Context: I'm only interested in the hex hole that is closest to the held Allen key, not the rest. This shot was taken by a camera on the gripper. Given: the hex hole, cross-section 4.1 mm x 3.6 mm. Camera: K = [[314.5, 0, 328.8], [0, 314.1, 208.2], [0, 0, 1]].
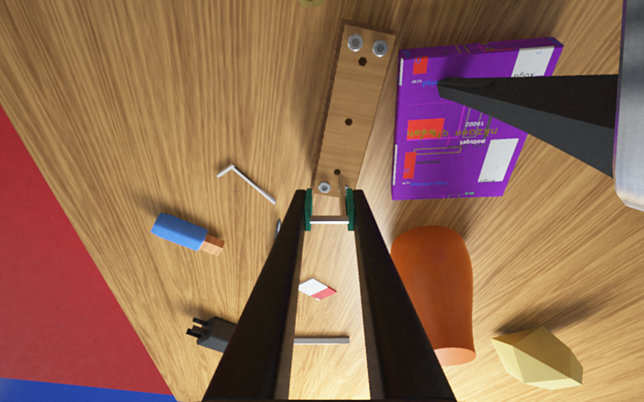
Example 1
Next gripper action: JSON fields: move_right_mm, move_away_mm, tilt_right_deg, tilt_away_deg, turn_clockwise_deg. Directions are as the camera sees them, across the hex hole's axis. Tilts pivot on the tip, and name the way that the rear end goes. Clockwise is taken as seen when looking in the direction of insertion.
{"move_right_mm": -1.8, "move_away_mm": 1.5, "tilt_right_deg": 0, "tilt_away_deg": 0, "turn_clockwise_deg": 11}
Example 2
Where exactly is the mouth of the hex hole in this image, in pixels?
(337, 172)
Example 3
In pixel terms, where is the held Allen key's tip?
(341, 176)
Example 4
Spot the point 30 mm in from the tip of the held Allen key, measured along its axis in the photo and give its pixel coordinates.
(343, 208)
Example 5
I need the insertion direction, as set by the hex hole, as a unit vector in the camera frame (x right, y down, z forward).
[0.00, -0.53, 0.85]
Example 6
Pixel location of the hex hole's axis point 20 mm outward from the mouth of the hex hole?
(338, 190)
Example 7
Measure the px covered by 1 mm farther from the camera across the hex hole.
1.7
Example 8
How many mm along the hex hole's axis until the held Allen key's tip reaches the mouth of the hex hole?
9 mm
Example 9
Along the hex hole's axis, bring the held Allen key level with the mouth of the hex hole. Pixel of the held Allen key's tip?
(340, 169)
